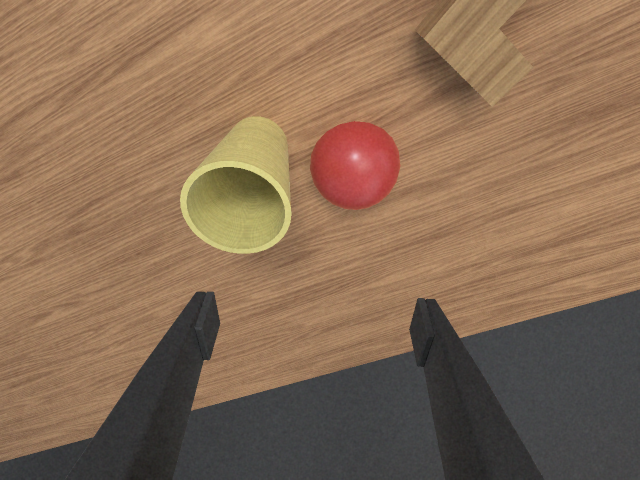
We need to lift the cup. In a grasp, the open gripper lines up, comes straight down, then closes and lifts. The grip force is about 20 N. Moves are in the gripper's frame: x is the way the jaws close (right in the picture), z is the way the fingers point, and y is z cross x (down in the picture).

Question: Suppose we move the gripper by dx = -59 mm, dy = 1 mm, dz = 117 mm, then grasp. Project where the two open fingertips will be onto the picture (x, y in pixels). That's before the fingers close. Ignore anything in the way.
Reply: (161, 152) and (273, 156)

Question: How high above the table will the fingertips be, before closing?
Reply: 68 mm

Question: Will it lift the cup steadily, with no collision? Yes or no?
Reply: No

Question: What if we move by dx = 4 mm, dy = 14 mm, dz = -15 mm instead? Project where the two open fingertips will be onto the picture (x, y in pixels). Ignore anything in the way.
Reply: (225, 374) and (426, 380)

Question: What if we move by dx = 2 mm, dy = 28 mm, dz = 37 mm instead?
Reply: (249, 288) and (391, 292)

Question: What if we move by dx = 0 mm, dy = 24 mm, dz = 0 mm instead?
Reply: (226, 351) and (401, 357)

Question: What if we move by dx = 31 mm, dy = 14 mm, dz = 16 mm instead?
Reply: (314, 302) and (480, 308)

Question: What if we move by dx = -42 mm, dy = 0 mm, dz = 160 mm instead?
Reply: (209, 122) and (306, 125)

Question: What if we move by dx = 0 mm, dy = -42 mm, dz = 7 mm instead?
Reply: (203, 182) and (435, 190)

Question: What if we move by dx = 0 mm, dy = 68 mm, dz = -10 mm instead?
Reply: (234, 438) and (388, 442)
